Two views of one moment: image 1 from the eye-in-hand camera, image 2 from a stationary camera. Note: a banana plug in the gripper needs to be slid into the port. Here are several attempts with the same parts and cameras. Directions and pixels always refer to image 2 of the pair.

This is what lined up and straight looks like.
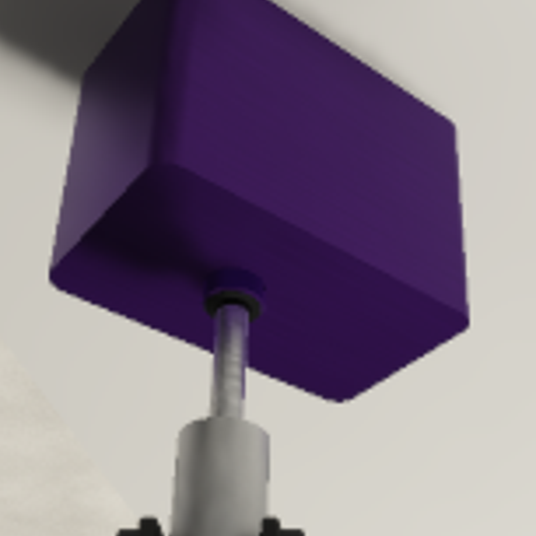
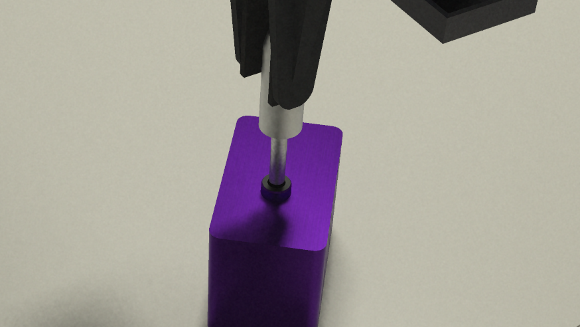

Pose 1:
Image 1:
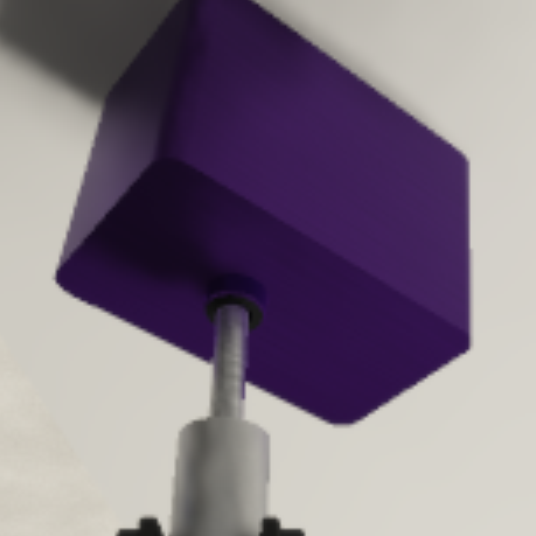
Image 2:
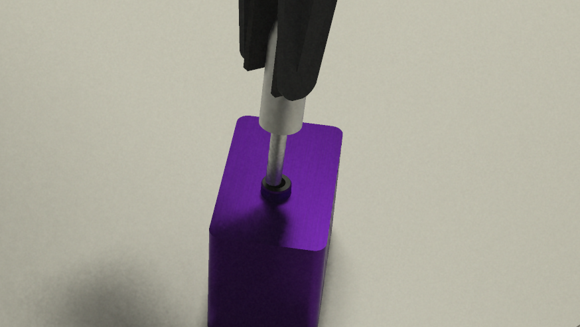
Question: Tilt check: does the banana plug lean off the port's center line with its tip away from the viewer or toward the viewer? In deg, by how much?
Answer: Toward, 6°

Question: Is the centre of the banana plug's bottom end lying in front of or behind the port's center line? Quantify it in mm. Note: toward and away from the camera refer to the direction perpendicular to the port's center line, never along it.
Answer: In front, 0.6 mm

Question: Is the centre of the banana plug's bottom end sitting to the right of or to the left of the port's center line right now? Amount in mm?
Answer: Left, 0.9 mm

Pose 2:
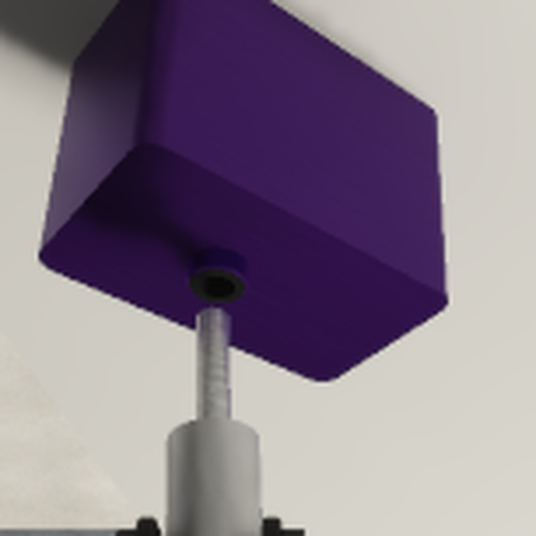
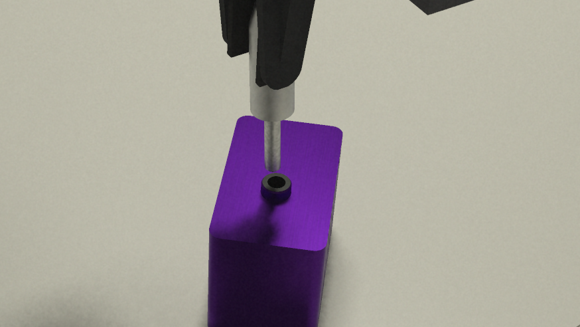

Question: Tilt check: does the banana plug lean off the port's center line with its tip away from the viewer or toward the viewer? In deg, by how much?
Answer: Toward, 3°

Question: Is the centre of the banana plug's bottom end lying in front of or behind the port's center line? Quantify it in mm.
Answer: In front, 0.9 mm

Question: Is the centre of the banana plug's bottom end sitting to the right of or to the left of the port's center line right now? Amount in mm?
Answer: Left, 1.2 mm
